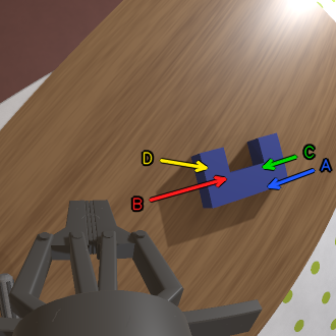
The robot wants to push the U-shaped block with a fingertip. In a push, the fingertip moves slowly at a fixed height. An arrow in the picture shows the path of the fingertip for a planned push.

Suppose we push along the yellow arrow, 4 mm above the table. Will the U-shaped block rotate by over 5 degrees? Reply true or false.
false
